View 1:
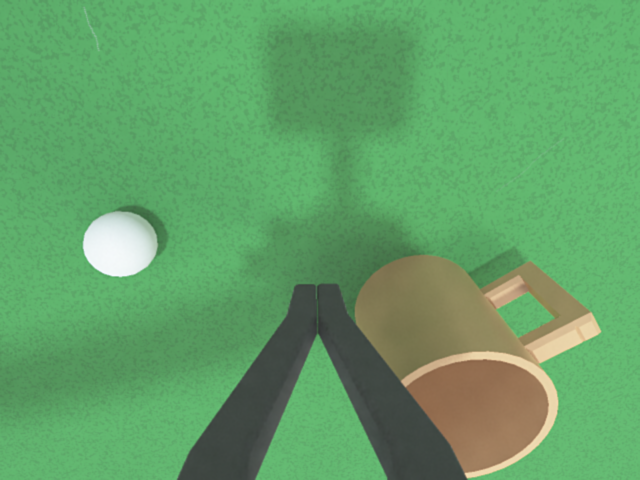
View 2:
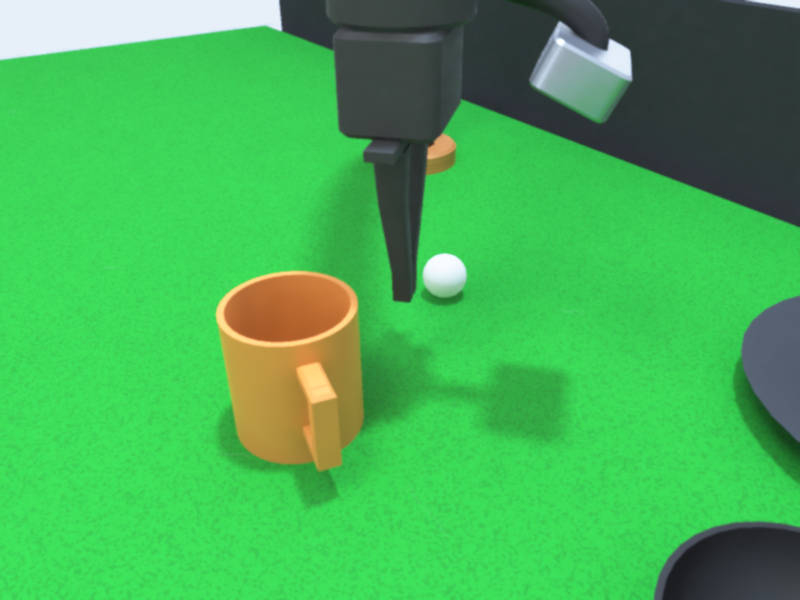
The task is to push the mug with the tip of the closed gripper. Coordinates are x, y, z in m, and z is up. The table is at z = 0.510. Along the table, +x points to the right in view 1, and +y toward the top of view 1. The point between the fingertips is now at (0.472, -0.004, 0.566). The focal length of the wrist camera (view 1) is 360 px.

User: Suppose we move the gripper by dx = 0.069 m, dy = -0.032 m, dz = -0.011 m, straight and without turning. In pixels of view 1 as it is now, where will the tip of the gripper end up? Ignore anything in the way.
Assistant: (463, 338)

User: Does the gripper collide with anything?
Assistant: Yes

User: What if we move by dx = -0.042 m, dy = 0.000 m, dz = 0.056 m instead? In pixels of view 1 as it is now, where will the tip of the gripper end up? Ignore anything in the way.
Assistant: (155, 418)

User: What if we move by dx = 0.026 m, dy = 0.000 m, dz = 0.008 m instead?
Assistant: (385, 306)

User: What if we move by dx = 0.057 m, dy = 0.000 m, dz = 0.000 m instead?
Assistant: (459, 293)

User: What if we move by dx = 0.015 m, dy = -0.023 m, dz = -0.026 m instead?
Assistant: (346, 305)

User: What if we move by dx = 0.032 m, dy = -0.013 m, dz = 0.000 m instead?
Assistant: (395, 320)

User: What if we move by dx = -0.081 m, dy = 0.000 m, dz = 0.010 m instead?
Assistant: (99, 313)

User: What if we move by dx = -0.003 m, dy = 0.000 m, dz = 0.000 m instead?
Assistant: (308, 295)
